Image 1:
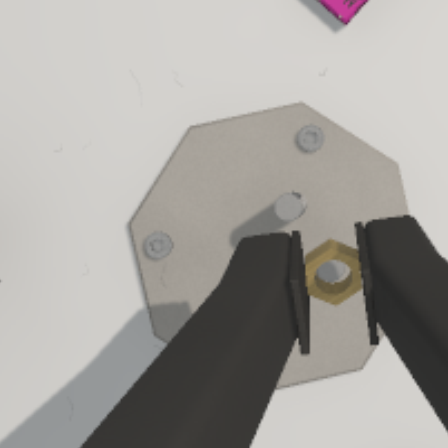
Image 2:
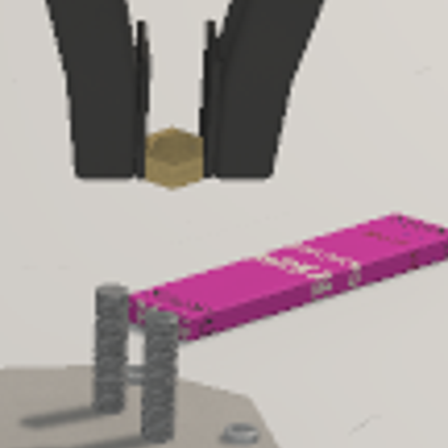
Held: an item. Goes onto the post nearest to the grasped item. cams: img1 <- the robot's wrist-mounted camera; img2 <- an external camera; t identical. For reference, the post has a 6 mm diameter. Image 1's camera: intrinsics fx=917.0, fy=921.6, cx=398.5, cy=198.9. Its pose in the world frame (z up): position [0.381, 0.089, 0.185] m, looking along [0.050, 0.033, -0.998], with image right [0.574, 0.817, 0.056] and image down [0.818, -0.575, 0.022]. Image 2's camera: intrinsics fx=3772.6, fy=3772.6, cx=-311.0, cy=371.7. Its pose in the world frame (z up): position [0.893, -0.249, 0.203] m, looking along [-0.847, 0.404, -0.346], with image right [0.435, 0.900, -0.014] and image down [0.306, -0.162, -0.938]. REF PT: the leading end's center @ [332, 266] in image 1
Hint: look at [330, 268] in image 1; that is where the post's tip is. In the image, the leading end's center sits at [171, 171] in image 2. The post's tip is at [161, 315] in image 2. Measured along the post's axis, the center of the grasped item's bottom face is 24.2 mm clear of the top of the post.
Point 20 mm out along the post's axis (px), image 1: [328, 278]
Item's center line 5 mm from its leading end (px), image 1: [333, 277]
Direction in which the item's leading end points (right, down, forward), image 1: [-0.09, -0.33, 0.94]
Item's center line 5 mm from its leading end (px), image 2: [173, 146]
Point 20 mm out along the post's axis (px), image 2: [165, 200]
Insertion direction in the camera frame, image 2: [0.01, 0.94, 0.35]
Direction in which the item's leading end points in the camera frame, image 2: [0.03, 0.78, 0.62]
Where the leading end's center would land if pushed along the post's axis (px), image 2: [167, 310]
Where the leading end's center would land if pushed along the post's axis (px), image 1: [334, 255]

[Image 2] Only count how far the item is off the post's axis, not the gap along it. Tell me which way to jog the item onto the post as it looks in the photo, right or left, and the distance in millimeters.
Left, 1 millimeter

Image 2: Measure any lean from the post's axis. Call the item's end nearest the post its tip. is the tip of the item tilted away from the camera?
yes

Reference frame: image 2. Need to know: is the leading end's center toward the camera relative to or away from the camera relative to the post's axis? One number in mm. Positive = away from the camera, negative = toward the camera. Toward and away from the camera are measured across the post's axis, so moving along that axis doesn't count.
3

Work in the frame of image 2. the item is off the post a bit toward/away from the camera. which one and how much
away, 3 mm
